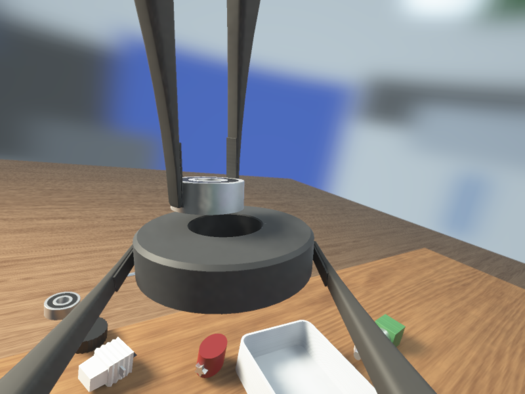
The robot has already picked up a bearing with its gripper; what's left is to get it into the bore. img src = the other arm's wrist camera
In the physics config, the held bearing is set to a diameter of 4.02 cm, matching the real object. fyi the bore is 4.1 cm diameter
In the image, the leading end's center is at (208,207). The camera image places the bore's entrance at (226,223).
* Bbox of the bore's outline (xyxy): [188, 213, 262, 236]
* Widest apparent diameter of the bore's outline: 73 px
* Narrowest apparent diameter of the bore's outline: 23 px
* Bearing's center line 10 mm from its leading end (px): (208,189)
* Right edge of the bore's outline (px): (261,222)
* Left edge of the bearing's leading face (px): (171,207)
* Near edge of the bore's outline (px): (227,236)
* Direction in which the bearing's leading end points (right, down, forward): [-0.04, 0.99, 0.13]
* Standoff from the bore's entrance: 8.8 mm
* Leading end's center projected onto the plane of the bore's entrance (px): (208,222)
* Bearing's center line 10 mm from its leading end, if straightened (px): (207,190)
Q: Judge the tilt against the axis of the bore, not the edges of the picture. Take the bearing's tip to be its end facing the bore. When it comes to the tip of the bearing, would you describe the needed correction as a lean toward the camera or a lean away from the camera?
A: Away
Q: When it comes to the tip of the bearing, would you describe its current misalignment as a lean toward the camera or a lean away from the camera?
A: Toward
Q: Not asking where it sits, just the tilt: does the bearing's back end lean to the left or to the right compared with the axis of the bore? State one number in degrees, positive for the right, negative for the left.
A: 1.5
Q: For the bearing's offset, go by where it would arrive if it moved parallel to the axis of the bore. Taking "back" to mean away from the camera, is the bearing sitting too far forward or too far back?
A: too far back
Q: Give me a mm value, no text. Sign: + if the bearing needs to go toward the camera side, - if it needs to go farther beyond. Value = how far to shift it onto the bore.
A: 3.2
